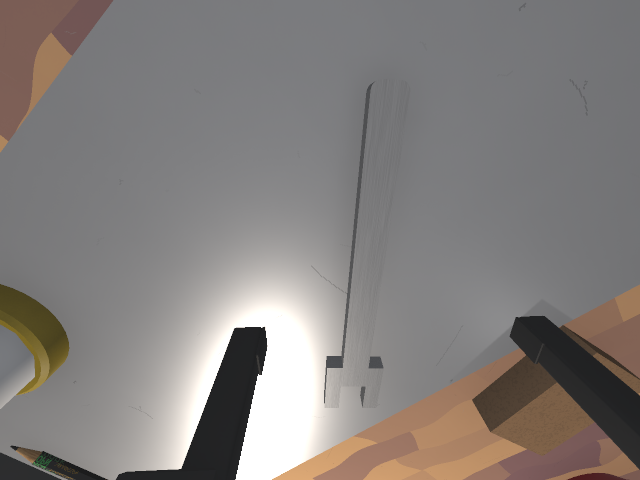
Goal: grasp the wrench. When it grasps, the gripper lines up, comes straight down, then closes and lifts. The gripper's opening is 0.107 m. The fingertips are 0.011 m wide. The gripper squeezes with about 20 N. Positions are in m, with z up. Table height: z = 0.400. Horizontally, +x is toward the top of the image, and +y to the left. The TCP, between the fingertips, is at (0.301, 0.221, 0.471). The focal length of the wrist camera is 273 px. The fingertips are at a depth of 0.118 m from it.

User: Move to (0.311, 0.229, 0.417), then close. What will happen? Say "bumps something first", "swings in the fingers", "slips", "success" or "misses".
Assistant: misses

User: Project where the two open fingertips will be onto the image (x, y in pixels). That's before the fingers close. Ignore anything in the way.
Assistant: (265, 258) and (442, 251)

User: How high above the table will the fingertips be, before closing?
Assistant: 0.017 m

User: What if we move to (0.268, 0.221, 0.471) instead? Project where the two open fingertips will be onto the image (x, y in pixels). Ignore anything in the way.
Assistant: (272, 389) and (492, 380)

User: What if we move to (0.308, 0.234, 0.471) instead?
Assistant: (233, 323) and (485, 314)

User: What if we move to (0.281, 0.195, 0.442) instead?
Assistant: (323, 324) and (511, 317)

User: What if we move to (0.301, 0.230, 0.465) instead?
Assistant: (248, 326) and (482, 317)

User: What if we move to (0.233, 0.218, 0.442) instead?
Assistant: (286, 386) and (455, 379)

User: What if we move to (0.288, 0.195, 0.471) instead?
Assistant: (325, 356) and (558, 347)

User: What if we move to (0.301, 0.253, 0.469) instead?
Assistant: (194, 333) and (436, 323)

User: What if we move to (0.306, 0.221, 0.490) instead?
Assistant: (257, 364) and (550, 352)
